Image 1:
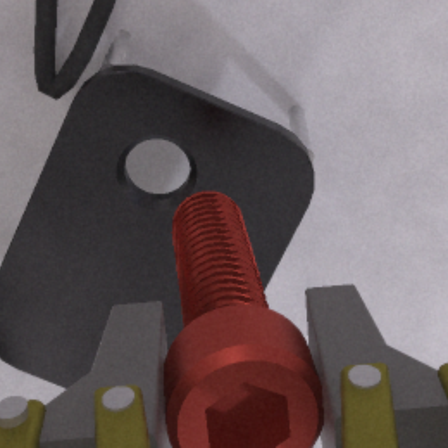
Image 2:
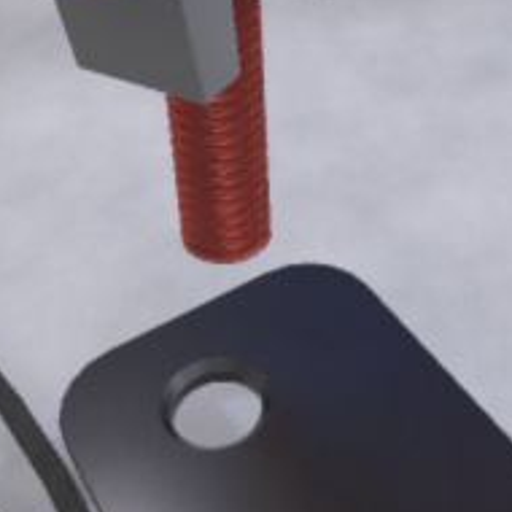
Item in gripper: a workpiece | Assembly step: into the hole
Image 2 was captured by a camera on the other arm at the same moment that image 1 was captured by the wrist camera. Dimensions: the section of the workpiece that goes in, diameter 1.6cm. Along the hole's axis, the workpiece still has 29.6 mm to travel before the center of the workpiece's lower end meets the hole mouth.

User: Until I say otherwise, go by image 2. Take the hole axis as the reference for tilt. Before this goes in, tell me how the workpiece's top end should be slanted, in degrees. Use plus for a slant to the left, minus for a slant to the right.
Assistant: +5°

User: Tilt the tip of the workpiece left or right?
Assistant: Right

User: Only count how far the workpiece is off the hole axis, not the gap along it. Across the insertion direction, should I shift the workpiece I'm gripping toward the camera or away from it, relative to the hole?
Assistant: I should shift it toward the camera.

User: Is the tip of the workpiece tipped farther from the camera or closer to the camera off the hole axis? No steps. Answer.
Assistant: Closer

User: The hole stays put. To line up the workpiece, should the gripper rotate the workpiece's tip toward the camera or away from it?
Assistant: Rotate the tip 5° away from the camera.
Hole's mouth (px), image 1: (156, 173)
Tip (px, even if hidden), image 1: (206, 222)
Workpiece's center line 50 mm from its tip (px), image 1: (237, 371)
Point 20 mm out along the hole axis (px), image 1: (149, 211)
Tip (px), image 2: (226, 237)
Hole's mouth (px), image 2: (214, 401)
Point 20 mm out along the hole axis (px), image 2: (198, 331)
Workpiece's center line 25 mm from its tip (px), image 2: (216, 112)
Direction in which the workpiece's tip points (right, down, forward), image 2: [0.02, 0.79, 0.61]
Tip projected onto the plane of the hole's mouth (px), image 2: (246, 345)
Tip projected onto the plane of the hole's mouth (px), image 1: (210, 163)

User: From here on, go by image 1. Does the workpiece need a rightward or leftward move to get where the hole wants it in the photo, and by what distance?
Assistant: Leftward, 13.2 mm

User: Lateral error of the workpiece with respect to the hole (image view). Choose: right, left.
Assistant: Right
